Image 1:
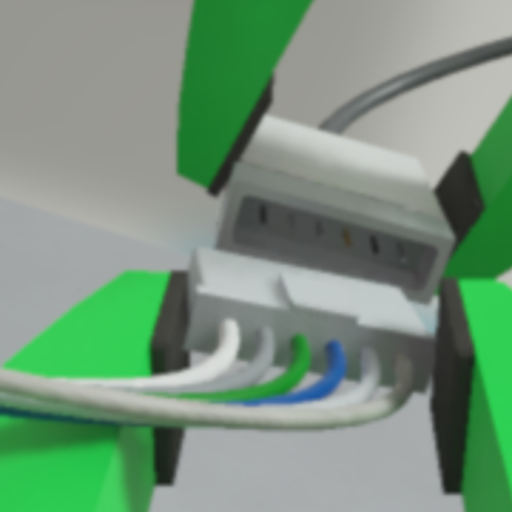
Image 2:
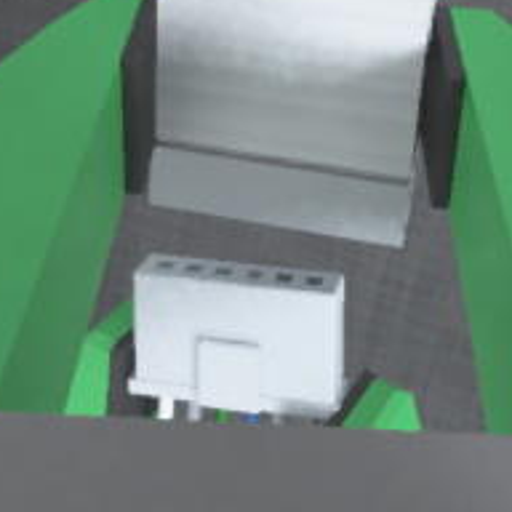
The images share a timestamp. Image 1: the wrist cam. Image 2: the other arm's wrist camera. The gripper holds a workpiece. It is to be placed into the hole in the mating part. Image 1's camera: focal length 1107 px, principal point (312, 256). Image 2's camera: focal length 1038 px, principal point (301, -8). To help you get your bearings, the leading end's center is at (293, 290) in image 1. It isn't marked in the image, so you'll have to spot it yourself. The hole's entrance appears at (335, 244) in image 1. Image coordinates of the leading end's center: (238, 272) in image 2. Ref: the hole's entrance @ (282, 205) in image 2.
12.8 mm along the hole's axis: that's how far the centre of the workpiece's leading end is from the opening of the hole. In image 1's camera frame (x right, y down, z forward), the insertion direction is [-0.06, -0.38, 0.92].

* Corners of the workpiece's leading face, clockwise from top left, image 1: (193, 244), (401, 288), (386, 334), (181, 293)
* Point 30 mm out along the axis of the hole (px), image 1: (354, 341)
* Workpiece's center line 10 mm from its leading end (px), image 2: (238, 340)
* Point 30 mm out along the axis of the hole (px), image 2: (266, 402)
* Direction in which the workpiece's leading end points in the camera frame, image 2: [0.01, -0.98, -0.17]
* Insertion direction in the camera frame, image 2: [0.08, -0.96, -0.27]
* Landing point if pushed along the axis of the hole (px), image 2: (244, 188)
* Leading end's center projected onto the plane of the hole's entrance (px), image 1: (289, 253)
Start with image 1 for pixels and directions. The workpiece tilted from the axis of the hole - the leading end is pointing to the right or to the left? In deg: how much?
7° left
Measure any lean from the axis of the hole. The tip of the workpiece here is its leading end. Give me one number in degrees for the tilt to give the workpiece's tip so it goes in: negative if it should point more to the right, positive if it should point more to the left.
-7°
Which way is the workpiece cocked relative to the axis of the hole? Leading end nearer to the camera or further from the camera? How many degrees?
3° further
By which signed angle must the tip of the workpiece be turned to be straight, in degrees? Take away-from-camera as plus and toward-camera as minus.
-3°
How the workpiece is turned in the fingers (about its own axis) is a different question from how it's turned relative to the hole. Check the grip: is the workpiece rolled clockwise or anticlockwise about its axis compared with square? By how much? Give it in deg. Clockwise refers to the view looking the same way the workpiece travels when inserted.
14° clockwise
